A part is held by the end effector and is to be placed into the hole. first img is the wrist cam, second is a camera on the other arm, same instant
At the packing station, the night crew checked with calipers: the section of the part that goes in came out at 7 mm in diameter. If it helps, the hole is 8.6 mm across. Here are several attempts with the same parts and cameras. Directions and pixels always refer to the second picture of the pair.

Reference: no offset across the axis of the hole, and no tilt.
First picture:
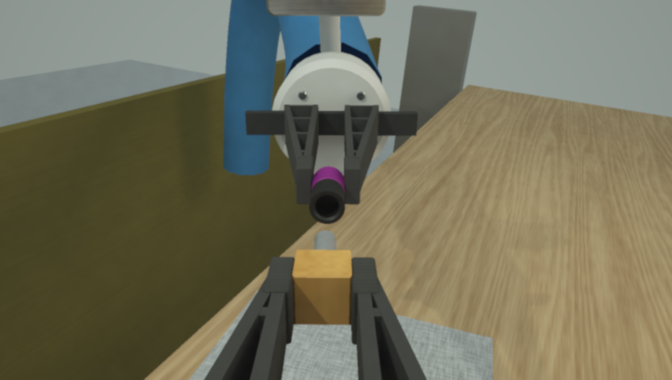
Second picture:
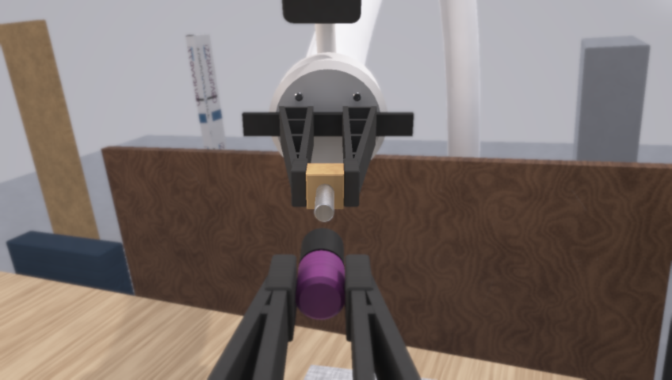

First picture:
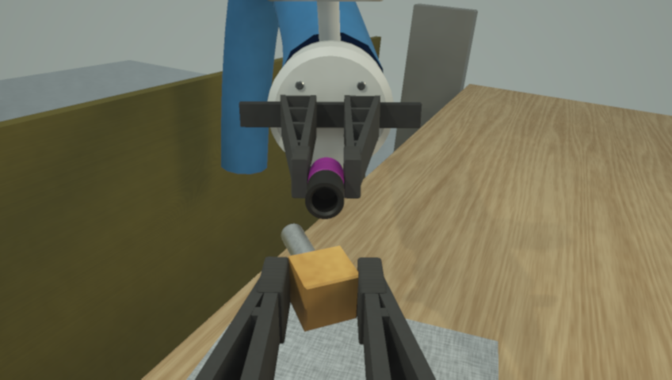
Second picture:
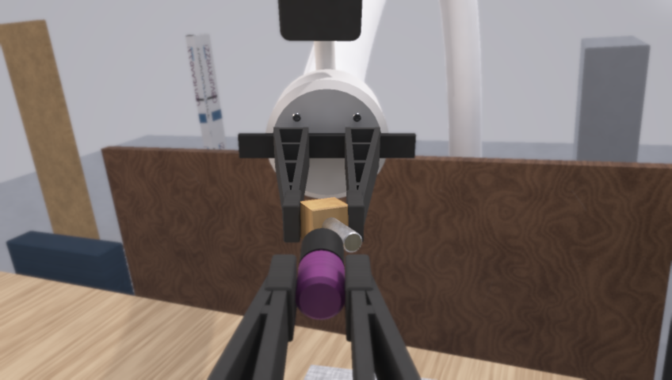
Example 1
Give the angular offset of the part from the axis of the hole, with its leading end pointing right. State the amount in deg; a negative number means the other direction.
22
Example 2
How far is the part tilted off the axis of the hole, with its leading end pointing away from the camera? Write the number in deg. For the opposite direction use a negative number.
-8
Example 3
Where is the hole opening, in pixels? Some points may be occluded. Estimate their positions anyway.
(322, 247)
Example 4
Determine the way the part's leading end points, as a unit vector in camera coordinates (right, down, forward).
[0.38, 0.20, -0.90]

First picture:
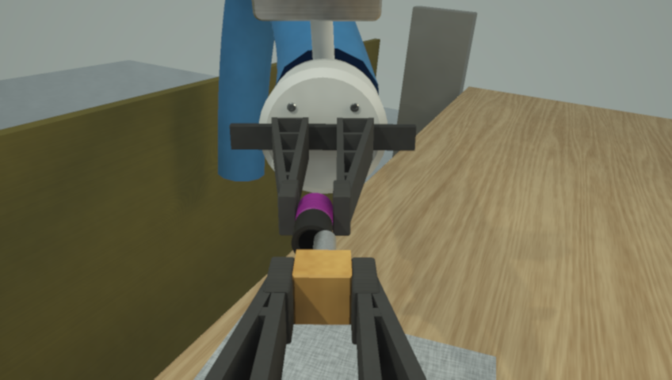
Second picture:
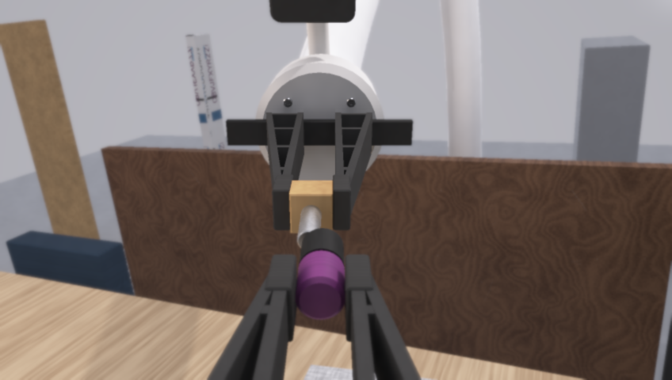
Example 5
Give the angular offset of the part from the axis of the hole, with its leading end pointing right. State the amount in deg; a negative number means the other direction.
0
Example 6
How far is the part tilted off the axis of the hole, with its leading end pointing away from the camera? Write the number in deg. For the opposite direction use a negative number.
0
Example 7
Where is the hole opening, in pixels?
(322, 247)
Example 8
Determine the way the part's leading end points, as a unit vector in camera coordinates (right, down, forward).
[0.00, 0.36, -0.93]

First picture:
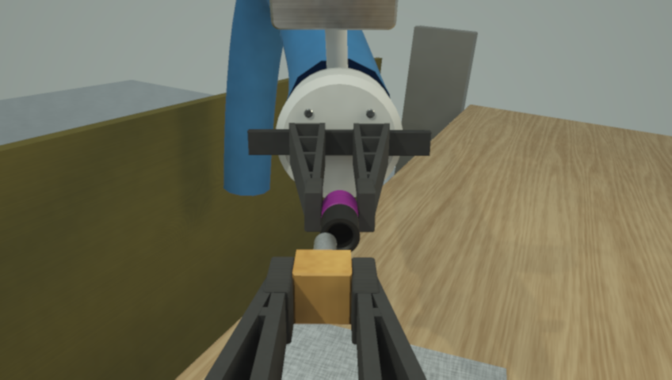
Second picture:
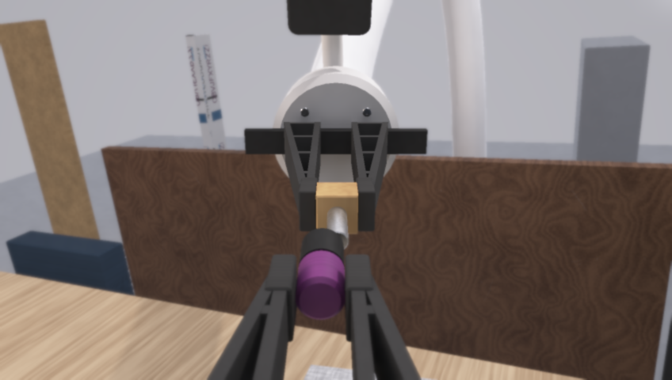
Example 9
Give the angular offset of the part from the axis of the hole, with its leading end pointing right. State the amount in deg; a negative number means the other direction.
0
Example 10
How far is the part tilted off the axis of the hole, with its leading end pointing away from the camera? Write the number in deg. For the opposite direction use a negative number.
0
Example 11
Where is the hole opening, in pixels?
(322, 247)
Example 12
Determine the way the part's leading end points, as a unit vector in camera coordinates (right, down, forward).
[0.00, 0.36, -0.93]

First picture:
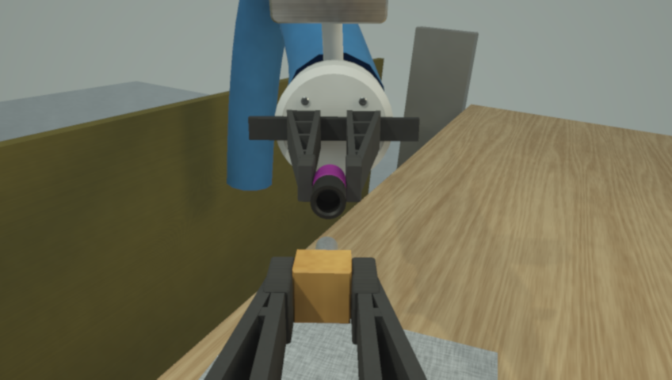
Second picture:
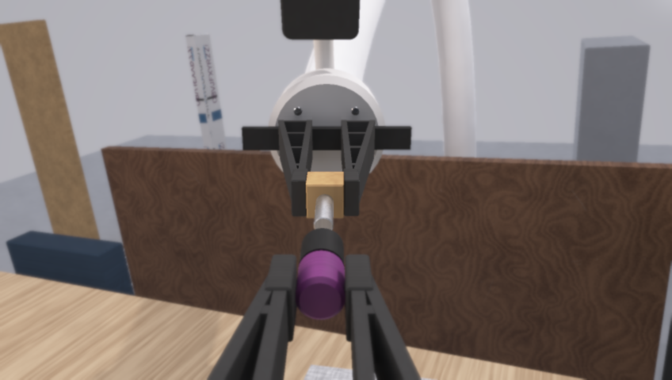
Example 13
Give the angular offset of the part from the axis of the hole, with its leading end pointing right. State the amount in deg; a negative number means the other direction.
0
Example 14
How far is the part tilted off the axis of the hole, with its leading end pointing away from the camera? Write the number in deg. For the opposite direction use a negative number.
3
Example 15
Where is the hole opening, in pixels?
(322, 247)
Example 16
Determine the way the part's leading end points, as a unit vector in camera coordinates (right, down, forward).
[-0.01, 0.41, -0.91]
